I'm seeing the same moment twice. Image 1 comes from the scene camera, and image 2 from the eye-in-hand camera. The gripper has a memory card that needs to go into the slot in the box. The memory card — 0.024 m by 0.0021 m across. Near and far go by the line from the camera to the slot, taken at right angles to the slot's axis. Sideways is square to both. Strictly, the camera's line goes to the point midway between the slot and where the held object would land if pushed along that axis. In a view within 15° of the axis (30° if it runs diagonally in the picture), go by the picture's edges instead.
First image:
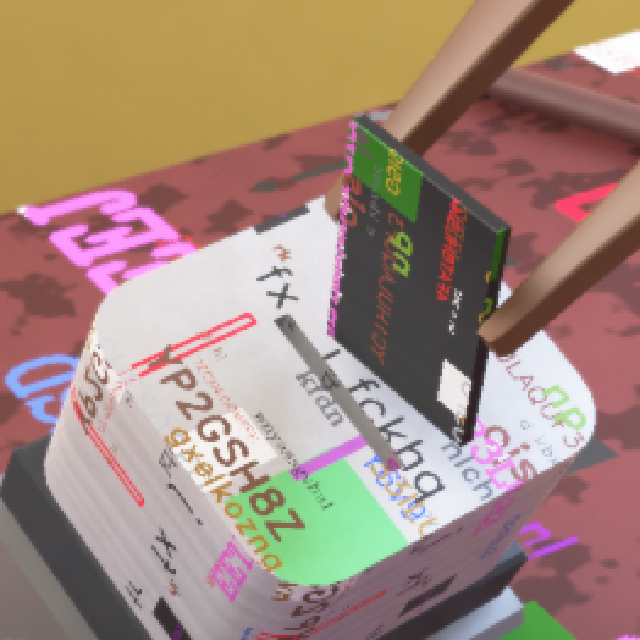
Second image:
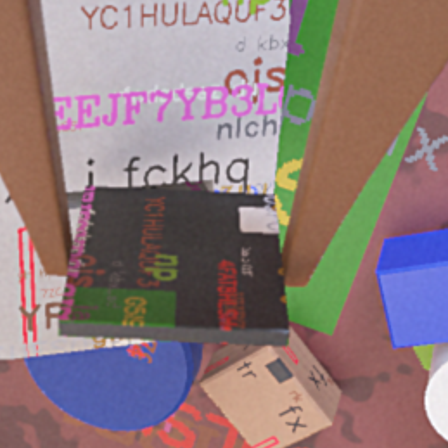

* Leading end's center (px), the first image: (397, 386)
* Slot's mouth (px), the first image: (338, 391)
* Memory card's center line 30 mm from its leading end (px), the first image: (427, 185)
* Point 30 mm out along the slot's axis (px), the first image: (419, 245)
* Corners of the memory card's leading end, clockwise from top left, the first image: (326, 334), (339, 327), (472, 441), (459, 449)
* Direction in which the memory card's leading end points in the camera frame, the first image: [-0.06, 0.72, 0.69]
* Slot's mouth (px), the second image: (125, 195)
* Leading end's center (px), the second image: (179, 196)
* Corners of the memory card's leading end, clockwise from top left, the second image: (85, 184), (274, 193), (273, 207), (85, 199)
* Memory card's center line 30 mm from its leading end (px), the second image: (173, 323)
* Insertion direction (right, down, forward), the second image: [-0.26, -0.55, 0.79]
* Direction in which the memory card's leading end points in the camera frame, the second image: [0.04, -0.59, 0.81]
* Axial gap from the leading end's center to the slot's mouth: 6.9 mm
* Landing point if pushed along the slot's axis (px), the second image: (165, 174)
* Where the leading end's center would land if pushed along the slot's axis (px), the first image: (379, 417)
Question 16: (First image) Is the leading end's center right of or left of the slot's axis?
Right
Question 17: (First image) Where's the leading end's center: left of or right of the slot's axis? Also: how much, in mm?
Right, 5.9 mm
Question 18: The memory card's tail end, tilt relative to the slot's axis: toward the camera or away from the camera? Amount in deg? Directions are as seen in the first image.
Away, 7°
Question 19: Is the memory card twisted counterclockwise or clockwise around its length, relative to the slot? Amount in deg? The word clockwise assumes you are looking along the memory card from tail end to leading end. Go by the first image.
0°
